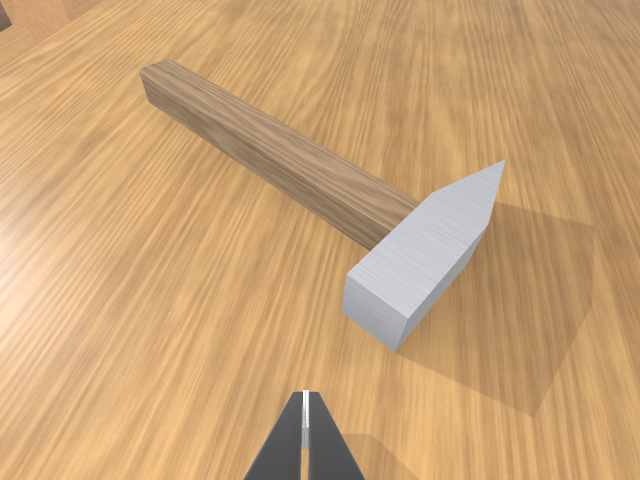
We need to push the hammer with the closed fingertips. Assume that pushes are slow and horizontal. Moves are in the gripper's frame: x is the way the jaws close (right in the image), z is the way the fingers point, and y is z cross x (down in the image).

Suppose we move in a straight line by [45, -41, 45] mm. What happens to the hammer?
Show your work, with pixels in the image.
The push goes from [305, 399] to [404, 266].
In the image, it goes mostly up.
The center of mass is at [406, 235]. Projected to the push's height, it's at [405, 241].
The push's line passes right of the center of mass.
Pushing up, right of the center of mass, turns it counterclockwise.
Answer: It slides, and turns counterclockwise by about 10° (seen from above).

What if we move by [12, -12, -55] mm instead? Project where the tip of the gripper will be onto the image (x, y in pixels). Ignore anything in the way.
[357, 479]
